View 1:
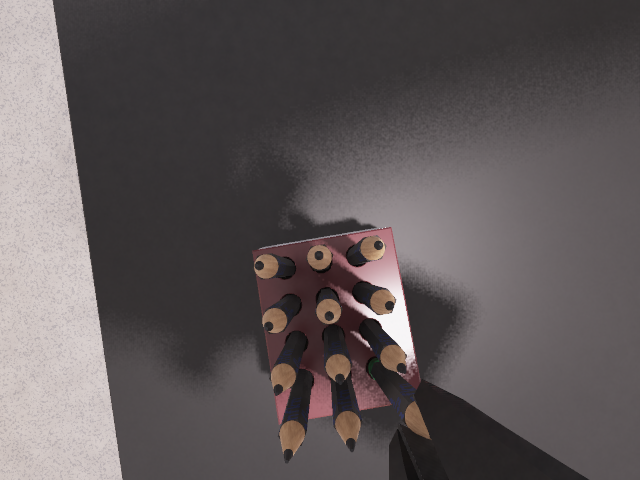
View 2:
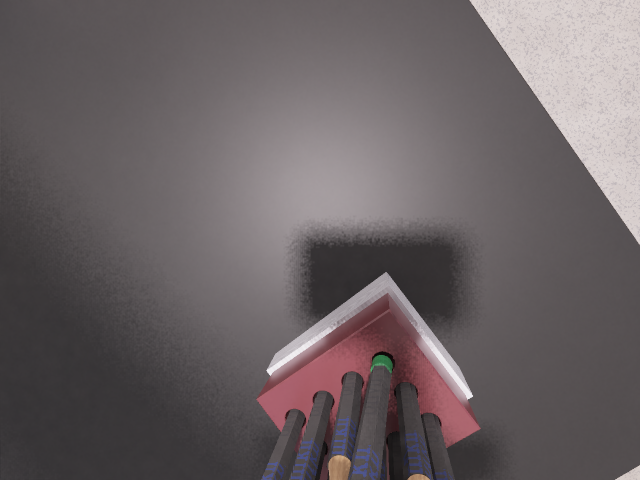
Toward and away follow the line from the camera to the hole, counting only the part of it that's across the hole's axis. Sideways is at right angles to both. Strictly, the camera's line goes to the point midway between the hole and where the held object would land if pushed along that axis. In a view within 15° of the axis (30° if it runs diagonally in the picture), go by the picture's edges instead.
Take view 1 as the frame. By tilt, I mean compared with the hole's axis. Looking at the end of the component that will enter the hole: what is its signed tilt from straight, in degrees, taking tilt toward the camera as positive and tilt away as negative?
-6°
